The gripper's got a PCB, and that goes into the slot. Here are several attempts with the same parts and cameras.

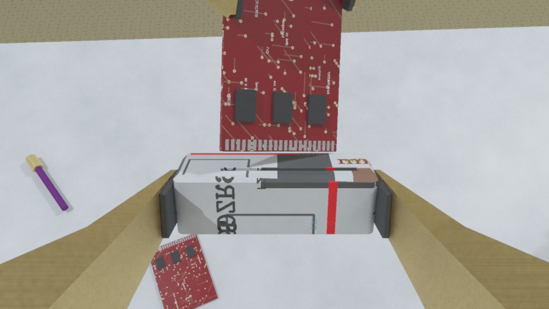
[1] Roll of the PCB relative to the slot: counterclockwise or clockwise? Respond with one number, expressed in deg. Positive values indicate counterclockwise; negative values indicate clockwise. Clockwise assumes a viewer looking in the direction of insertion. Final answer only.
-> 28
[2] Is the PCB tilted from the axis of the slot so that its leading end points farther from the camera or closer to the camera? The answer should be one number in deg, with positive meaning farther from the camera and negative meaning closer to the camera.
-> -19
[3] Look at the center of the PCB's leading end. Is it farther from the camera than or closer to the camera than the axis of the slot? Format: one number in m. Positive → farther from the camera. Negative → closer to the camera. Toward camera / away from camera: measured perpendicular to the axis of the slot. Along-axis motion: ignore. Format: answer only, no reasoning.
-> 0.0050
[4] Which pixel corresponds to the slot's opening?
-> (289, 168)

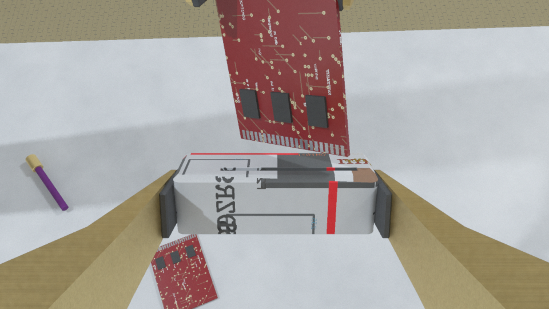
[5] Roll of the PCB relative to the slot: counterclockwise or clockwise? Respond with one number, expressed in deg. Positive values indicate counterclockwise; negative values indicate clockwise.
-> -36
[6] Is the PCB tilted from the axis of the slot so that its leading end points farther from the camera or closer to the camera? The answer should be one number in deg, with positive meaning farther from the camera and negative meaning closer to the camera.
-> 4
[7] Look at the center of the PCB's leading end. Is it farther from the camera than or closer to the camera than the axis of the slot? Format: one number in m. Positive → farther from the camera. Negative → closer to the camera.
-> 0.0082
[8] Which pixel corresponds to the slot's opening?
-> (289, 168)

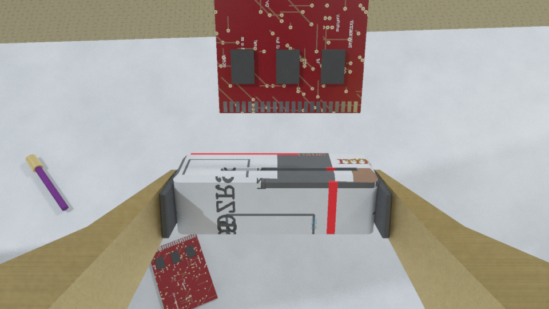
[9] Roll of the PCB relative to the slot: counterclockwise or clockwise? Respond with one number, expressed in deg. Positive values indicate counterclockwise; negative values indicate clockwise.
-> 0
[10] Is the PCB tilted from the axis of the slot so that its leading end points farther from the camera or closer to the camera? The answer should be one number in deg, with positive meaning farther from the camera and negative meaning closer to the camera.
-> 0
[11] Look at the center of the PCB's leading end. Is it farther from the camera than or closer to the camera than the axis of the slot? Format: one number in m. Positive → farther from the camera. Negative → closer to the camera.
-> 0.0000
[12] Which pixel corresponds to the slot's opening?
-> (289, 168)

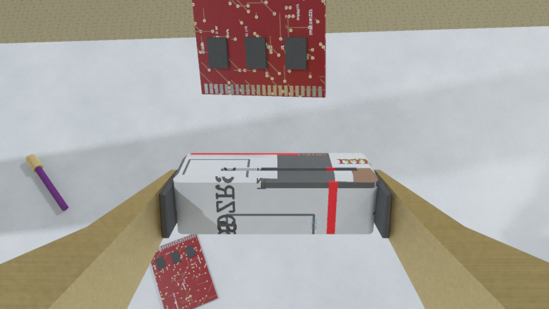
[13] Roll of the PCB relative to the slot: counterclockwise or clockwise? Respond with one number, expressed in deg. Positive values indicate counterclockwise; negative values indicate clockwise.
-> -16
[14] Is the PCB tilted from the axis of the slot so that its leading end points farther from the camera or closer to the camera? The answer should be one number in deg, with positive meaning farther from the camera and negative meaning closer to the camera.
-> 0
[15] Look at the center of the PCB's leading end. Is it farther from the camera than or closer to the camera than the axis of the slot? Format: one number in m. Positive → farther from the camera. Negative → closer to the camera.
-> 0.0157
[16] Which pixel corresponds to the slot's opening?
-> (289, 168)

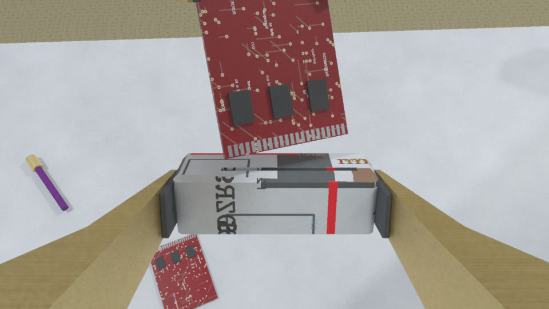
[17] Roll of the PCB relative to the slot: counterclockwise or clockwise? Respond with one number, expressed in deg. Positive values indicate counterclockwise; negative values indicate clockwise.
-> 25
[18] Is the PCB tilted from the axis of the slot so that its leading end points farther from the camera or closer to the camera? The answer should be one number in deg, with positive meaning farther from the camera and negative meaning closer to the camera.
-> -16
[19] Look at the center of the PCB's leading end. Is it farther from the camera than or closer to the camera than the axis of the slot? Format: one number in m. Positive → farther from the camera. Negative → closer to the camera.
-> 0.0001
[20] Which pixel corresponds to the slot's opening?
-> (289, 168)

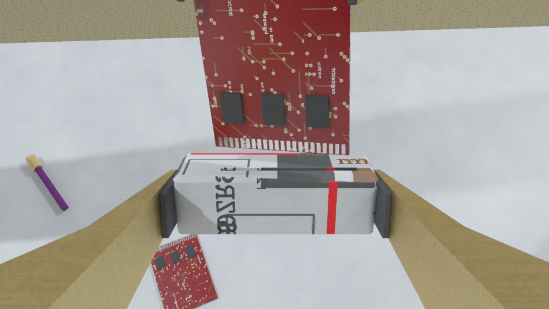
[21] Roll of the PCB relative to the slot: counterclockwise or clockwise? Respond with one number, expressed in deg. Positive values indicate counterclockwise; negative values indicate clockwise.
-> -15
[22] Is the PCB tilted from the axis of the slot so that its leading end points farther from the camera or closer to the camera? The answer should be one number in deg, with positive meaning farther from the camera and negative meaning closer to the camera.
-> 7
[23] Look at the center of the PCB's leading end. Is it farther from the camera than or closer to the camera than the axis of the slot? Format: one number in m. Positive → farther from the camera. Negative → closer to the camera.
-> -0.0012
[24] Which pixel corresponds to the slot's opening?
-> (289, 168)

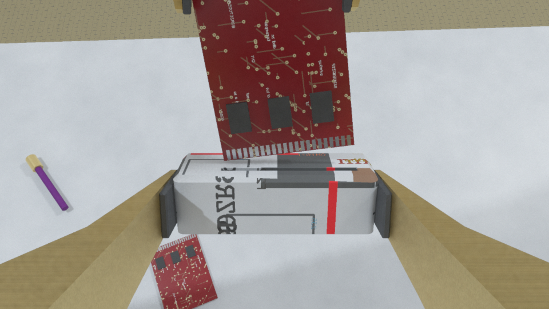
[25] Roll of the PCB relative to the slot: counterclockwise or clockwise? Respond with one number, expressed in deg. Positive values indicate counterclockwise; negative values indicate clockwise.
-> -1
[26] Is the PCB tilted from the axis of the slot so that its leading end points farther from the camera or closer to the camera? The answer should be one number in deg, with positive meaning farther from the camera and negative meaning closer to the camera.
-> 1
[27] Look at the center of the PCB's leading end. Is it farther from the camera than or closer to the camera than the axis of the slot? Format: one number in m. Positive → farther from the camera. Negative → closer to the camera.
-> 0.0054
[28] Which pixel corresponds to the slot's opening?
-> (289, 168)
